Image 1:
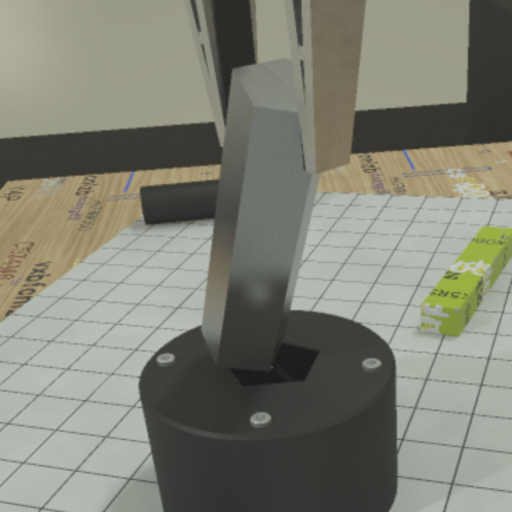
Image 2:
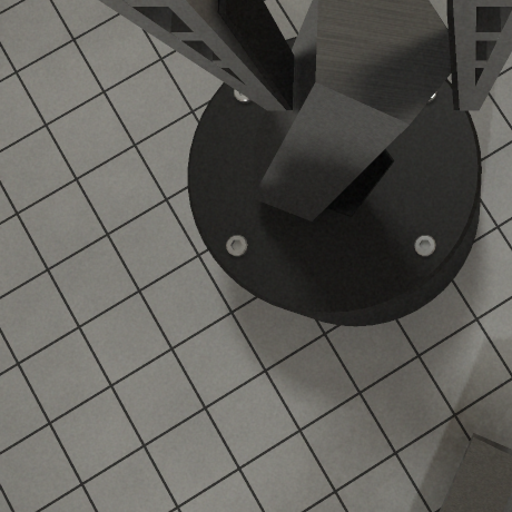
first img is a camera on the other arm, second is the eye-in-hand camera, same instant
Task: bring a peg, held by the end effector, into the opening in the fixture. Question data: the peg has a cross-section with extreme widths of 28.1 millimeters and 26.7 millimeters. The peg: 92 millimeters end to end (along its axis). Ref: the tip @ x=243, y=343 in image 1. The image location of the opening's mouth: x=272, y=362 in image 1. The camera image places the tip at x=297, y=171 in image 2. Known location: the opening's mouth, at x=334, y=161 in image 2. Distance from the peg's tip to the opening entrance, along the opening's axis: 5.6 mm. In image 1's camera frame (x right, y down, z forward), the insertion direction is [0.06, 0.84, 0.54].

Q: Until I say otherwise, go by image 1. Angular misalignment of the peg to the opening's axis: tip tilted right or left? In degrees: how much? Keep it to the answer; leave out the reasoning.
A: left, 12°
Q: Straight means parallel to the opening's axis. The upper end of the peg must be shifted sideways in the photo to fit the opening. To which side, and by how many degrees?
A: Left, 12°
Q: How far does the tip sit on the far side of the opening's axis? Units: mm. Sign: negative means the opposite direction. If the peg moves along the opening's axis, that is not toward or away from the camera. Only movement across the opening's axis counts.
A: +5.3
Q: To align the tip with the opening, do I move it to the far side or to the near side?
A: near side
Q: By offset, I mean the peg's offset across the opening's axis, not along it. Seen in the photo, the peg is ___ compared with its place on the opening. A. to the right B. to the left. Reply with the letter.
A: B
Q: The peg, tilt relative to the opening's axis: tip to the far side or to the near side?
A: far side
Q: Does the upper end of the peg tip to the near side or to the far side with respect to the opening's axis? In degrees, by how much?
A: near side, 18°
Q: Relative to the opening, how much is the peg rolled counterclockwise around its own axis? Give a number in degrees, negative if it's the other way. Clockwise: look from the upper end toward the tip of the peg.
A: 0
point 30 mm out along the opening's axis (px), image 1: x=263, y=278
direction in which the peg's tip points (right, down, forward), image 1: [-0.19, 0.64, 0.74]
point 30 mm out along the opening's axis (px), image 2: x=314, y=129
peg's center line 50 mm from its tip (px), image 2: x=334, y=117
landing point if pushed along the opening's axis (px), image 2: x=301, y=176
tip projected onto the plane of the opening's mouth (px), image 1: x=244, y=357
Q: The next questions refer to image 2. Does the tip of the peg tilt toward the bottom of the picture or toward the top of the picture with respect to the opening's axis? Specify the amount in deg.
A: down, 1°
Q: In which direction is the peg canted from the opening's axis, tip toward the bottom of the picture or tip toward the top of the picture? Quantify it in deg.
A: down, 1°
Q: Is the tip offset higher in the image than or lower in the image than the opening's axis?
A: lower
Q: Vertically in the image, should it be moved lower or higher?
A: Higher
